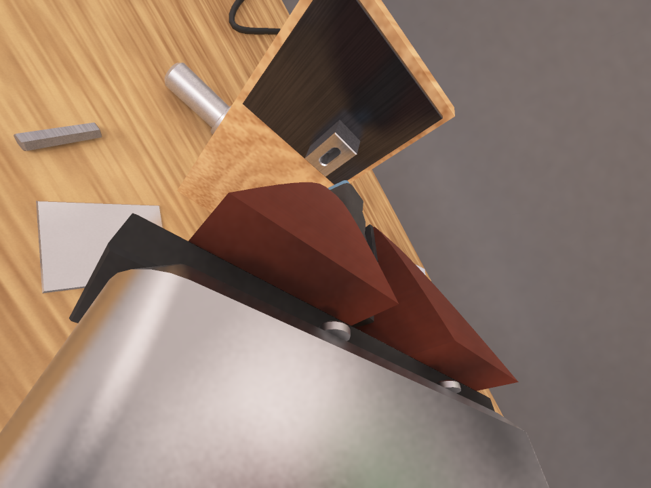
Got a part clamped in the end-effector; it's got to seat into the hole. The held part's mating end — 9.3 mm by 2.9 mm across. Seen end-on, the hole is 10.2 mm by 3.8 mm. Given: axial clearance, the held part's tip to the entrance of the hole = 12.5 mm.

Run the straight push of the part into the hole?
Not yet. Tilt the part's tail end 12° to the left and 4° away from the viewer, pivoting on its leading end. Twist it 15° anticlockwise, as seen from its tail end. Move the part 6.4 mm to the left and 1.7 mm toward the viewer. Then slide it straight in.
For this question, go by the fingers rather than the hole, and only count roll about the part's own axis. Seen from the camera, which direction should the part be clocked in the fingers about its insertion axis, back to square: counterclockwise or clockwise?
counterclockwise
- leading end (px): (337, 186)
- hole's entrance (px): (329, 156)
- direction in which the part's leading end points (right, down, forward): [0.01, -0.81, 0.59]
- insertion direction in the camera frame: [0.23, -0.80, 0.56]
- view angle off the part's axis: 42°
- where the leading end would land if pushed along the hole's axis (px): (344, 165)
